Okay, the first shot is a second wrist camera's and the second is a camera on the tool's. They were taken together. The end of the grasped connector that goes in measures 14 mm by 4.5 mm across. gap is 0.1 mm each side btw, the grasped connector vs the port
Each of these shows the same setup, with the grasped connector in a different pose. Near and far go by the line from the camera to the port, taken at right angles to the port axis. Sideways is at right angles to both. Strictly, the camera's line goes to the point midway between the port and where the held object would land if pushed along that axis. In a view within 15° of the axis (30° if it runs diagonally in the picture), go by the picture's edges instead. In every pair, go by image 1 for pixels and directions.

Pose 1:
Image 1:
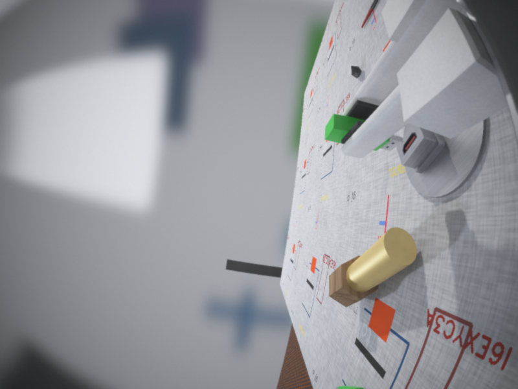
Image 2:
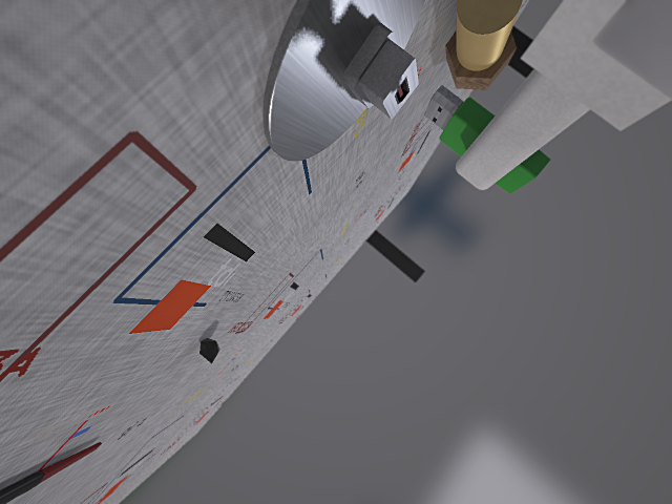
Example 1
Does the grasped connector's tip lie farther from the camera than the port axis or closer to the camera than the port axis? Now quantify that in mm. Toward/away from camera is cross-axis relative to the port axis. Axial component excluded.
2 mm closer
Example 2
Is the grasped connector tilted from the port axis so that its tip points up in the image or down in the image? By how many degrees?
0 deg
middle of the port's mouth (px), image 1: [409, 142]
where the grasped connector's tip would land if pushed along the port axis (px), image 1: [410, 147]
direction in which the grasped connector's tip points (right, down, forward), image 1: [0.99, 0.15, -0.02]
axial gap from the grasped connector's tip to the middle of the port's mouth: 10 mm

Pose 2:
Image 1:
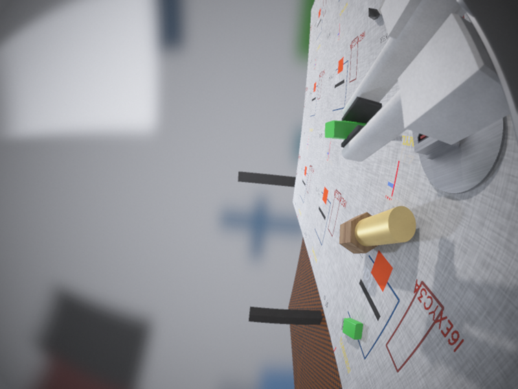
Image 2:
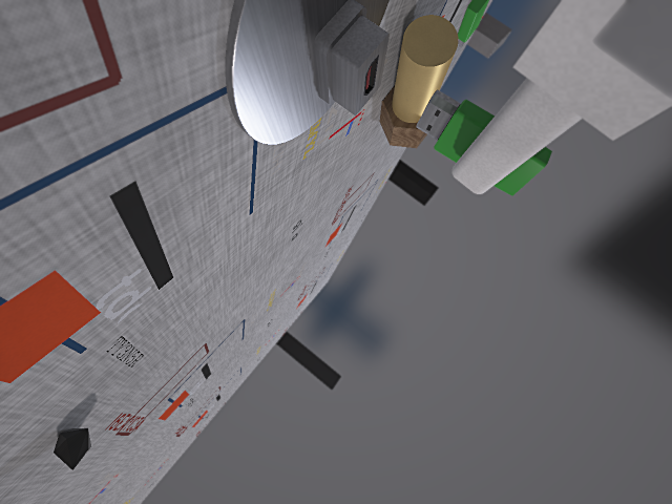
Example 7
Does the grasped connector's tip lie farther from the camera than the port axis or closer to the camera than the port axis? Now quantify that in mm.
1 mm farther
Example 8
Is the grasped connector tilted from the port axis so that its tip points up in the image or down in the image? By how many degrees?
4 deg up
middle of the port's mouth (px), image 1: [425, 134]
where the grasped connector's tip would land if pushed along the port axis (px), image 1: [421, 143]
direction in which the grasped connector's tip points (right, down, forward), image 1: [1.00, 0.03, 0.00]
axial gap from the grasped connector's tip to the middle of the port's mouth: 20 mm

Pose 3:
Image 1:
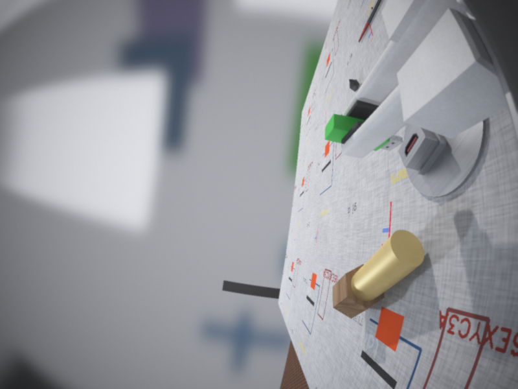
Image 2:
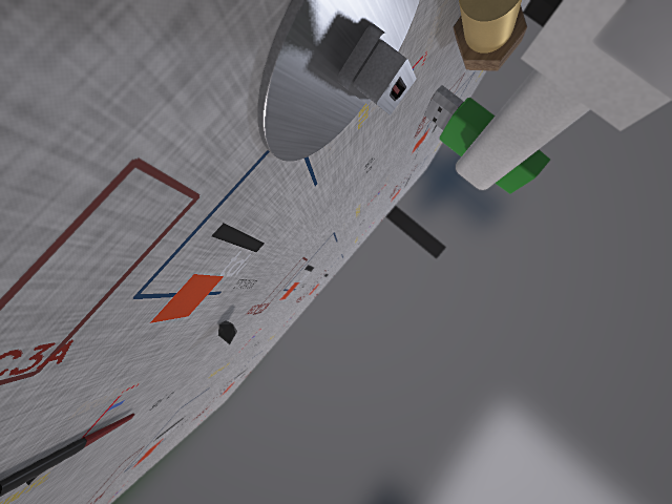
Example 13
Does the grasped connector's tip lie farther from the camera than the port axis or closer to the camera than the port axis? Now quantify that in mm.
3 mm closer
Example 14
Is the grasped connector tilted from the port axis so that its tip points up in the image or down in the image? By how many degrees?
0 deg
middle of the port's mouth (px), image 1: [410, 144]
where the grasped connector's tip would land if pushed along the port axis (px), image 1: [412, 147]
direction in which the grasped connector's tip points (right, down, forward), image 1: [0.99, 0.15, -0.02]
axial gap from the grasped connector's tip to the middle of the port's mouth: 12 mm

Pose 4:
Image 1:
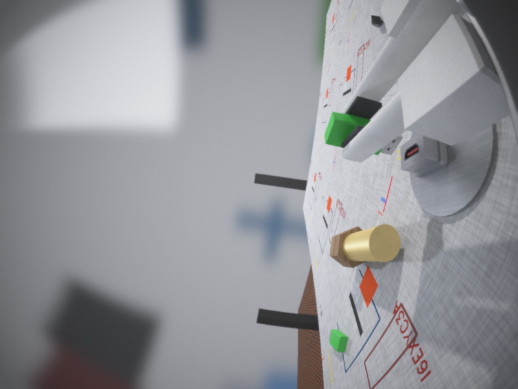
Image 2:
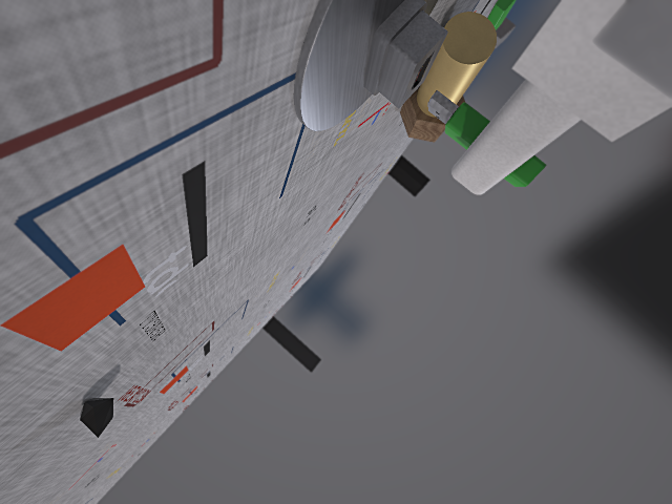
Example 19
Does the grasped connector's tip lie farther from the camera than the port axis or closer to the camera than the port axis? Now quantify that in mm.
3 mm farther
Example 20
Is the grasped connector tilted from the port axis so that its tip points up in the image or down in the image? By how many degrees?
1 deg down
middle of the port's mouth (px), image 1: [411, 151]
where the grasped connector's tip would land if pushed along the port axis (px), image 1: [409, 147]
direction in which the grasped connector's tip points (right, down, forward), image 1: [0.99, 0.15, -0.02]
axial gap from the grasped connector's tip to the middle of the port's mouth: 9 mm

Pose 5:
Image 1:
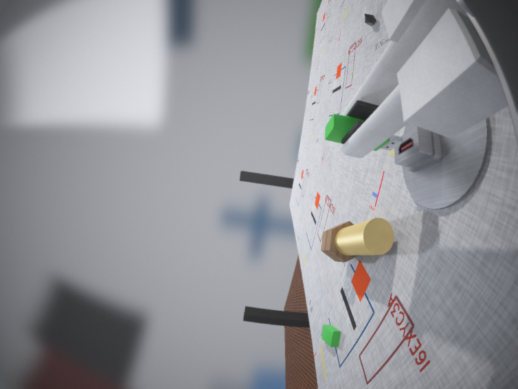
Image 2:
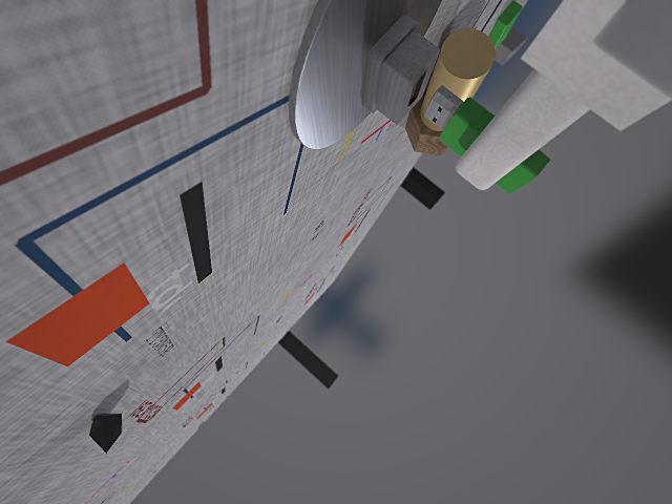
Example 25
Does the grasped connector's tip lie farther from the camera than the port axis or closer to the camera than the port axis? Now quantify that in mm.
0 mm
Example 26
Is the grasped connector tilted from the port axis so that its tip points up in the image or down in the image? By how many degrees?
0 deg
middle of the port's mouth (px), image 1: [405, 145]
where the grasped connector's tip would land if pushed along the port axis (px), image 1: [405, 145]
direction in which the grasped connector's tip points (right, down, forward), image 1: [0.99, 0.15, -0.02]
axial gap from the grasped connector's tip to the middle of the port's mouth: 7 mm

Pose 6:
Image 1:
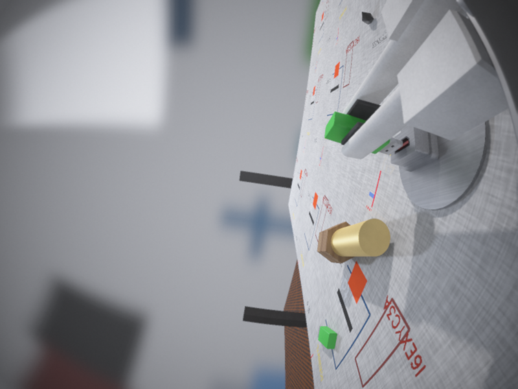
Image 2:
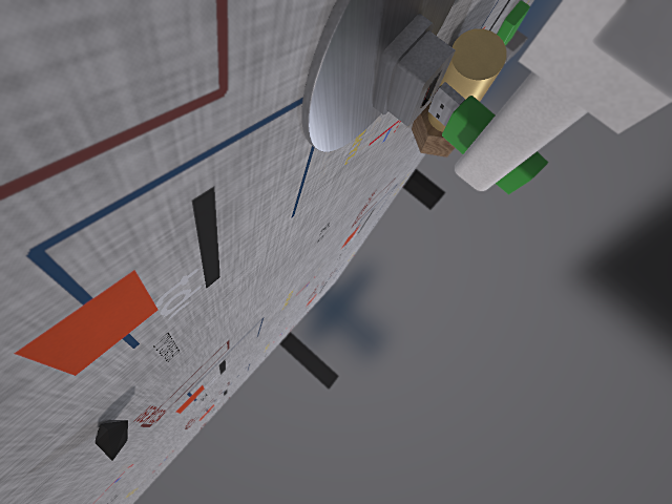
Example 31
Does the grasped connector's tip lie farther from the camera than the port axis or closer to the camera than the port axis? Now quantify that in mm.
2 mm farther
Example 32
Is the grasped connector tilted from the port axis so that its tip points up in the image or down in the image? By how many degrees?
5 deg down
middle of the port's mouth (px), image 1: [401, 144]
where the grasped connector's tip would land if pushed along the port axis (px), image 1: [399, 148]
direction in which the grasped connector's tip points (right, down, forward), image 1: [0.97, 0.23, -0.02]
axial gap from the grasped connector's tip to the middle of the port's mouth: 2 mm
